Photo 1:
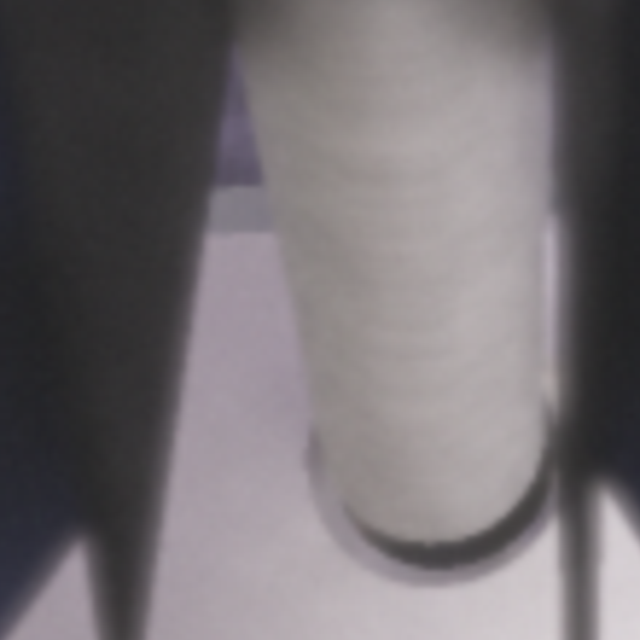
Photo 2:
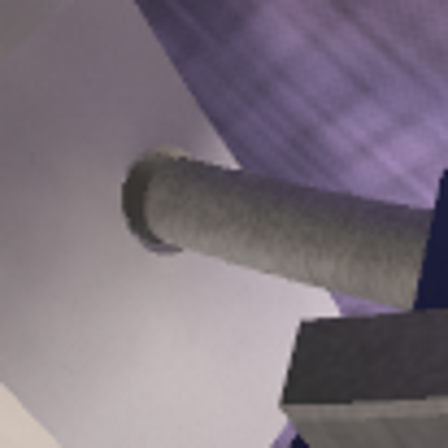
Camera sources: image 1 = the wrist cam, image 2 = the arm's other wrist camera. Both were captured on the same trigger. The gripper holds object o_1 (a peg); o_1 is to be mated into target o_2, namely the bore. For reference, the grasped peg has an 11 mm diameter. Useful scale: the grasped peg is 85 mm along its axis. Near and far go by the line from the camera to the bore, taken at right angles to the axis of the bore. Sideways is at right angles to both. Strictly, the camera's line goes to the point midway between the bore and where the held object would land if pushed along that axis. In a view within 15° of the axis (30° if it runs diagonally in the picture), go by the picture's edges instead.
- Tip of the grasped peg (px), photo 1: [432, 429]
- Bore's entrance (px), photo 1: [441, 445]
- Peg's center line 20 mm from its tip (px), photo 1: [417, 272]
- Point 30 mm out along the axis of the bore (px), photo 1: [298, 194]
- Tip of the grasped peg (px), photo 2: [178, 200]
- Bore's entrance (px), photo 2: [166, 199]
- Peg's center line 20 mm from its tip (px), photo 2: [304, 234]
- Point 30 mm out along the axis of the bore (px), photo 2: [342, 215]
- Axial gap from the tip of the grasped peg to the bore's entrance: 2.4 mm
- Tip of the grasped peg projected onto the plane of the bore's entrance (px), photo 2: [166, 199]
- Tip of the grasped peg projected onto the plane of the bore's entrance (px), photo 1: [441, 445]
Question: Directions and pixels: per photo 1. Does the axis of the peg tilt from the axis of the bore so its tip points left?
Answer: Yes
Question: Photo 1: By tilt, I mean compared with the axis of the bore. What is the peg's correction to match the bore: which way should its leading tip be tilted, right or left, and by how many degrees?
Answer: Right, 8 degrees
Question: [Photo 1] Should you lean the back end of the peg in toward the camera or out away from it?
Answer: away
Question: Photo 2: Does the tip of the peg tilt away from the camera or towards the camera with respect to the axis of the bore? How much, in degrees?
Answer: Towards, 6°
